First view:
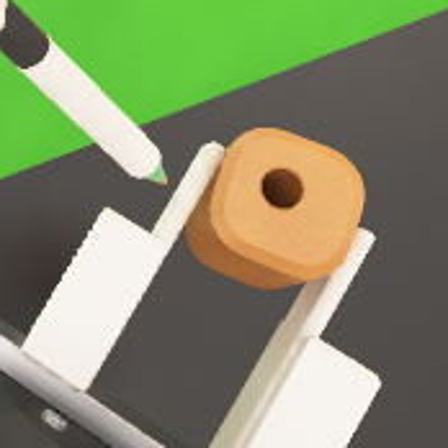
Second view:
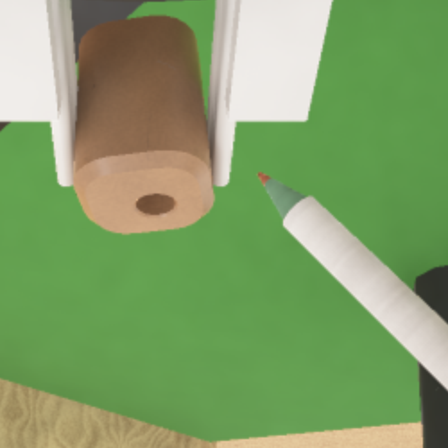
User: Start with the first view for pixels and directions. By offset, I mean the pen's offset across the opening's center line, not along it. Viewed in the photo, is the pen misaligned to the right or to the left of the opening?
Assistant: Left
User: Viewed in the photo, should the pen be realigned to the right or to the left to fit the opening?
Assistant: Right
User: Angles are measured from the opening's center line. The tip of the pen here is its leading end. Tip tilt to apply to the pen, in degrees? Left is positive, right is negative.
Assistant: +29°
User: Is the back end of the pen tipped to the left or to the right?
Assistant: left
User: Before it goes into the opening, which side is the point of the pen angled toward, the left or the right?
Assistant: It's angled toward the right.
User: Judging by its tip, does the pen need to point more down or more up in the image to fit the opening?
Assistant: up
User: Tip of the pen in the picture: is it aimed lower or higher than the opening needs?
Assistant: lower
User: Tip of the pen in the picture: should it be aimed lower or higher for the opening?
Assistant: higher
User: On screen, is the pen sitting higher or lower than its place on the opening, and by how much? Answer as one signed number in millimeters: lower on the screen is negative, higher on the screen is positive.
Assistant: +1.3 mm
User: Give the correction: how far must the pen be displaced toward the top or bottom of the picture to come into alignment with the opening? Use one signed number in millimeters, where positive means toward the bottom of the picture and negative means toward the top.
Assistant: +1.3 mm
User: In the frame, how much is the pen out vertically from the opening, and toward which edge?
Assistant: 1.3 mm, toward the top edge
